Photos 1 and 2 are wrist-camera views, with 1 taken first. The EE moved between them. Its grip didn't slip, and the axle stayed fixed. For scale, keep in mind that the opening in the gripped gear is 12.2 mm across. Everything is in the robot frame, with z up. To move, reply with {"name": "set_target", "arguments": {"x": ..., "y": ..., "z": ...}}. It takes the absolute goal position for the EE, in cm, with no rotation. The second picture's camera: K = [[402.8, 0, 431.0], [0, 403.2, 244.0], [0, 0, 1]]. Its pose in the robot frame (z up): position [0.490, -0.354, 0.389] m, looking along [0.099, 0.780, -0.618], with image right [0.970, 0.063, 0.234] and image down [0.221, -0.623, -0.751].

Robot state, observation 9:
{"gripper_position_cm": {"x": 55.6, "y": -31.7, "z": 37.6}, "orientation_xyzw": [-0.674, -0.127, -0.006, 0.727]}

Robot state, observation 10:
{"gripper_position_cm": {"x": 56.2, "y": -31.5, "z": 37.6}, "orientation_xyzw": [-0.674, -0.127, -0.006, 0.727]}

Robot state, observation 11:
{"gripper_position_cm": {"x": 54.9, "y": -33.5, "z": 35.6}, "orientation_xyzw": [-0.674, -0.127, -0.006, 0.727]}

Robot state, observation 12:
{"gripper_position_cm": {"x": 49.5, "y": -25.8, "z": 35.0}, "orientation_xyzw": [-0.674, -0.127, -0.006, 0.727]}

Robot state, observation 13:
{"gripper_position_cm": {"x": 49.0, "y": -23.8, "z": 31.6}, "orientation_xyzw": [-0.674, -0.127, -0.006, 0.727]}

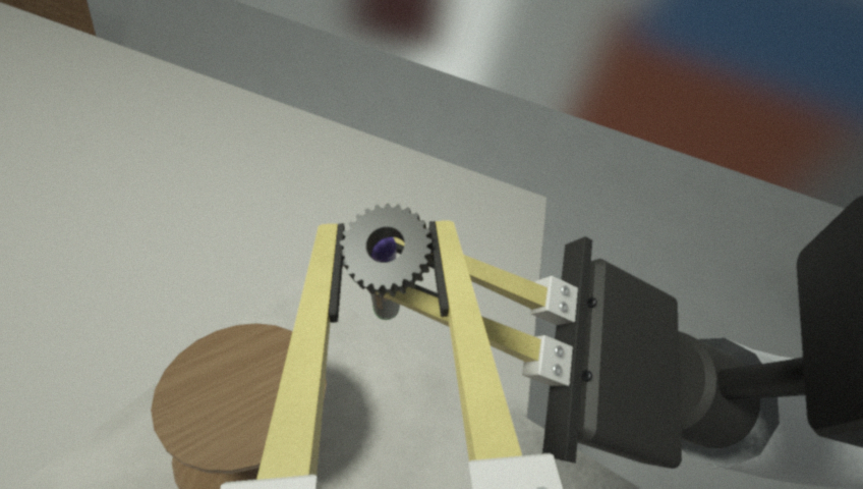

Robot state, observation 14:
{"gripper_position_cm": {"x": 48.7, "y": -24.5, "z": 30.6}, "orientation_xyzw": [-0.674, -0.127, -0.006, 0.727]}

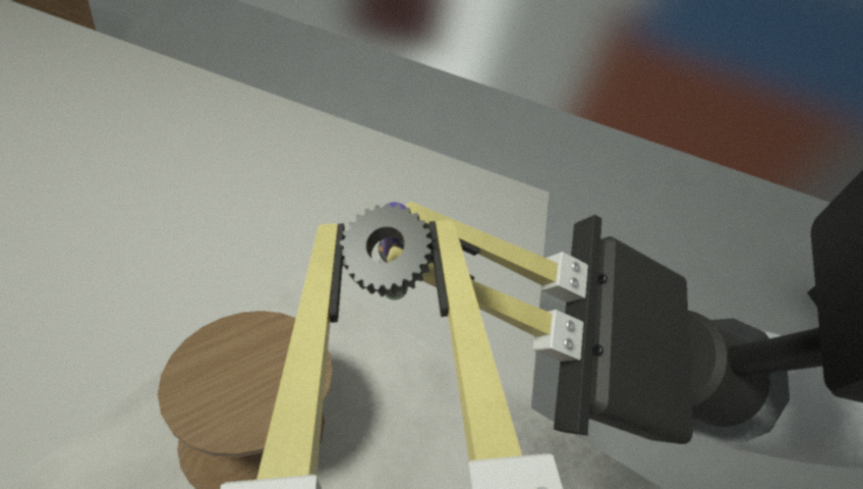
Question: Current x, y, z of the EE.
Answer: {"x": 48.7, "y": -24.5, "z": 30.6}
